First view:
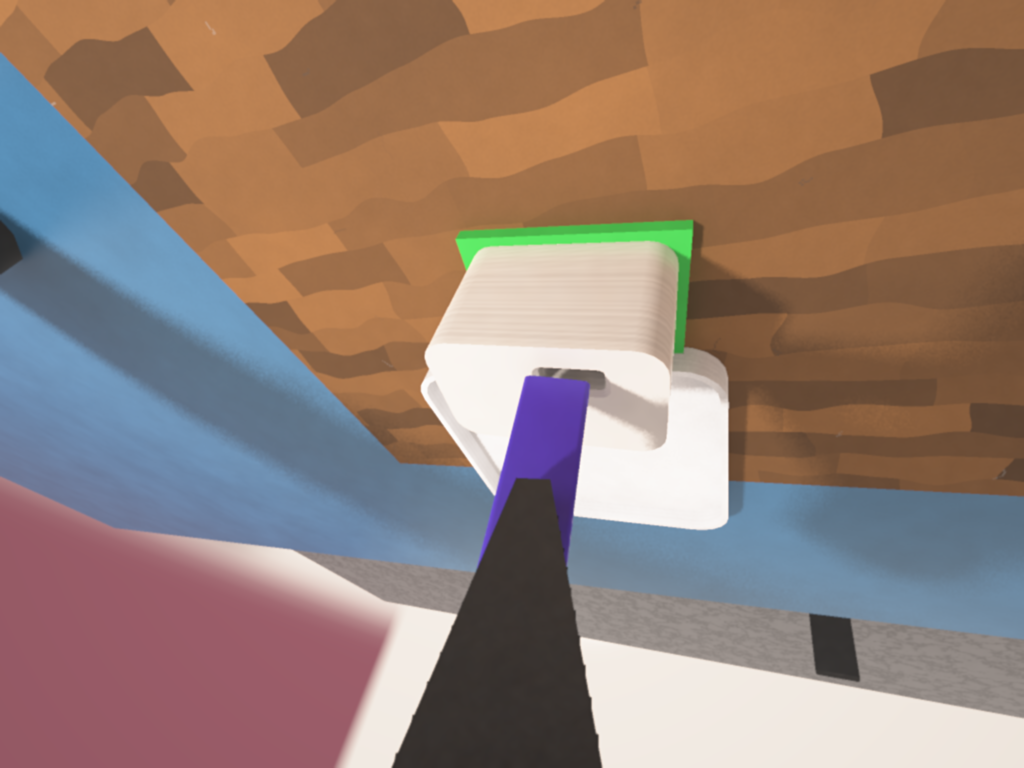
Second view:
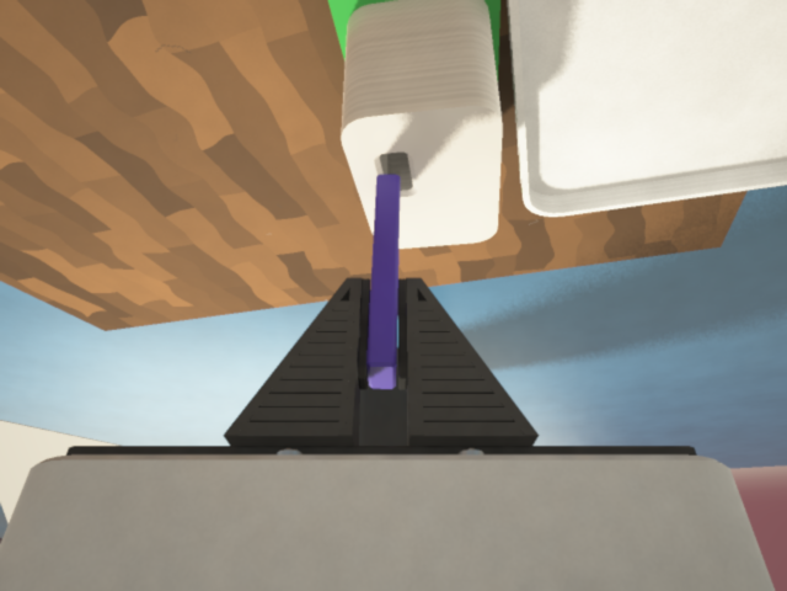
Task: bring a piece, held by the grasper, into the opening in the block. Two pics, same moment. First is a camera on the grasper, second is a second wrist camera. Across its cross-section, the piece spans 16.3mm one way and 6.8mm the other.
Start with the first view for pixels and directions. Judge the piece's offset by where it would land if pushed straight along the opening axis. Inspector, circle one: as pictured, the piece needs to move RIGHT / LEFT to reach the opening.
Right
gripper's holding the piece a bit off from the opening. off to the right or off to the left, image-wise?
to the left
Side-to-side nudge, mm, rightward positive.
3.2 mm
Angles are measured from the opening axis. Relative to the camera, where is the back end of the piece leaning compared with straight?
Toward the camera
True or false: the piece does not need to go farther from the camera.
False
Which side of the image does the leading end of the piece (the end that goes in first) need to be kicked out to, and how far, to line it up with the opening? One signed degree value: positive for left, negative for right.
-3.3°
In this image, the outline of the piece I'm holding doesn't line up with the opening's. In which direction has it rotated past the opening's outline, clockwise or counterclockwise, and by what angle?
Clockwise, 8.4°.
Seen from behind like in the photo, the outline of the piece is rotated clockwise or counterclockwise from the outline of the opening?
clockwise
